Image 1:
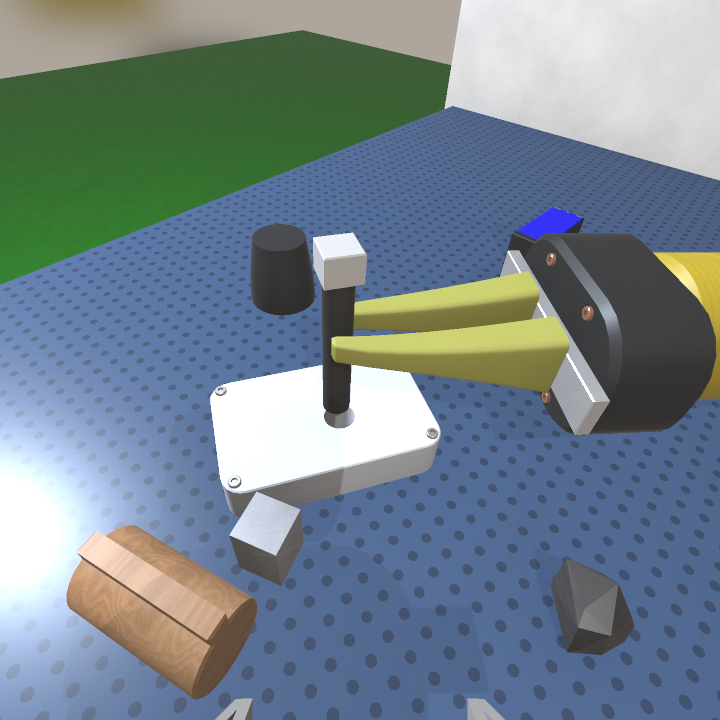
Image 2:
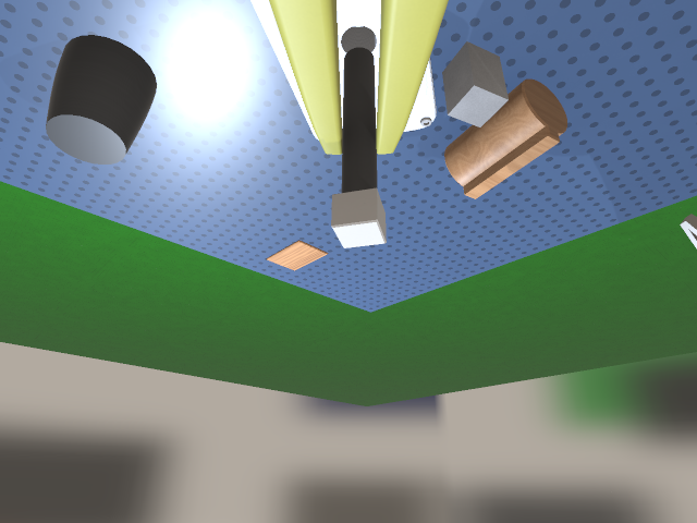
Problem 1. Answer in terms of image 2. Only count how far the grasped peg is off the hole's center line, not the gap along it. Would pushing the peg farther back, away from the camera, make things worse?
Yes
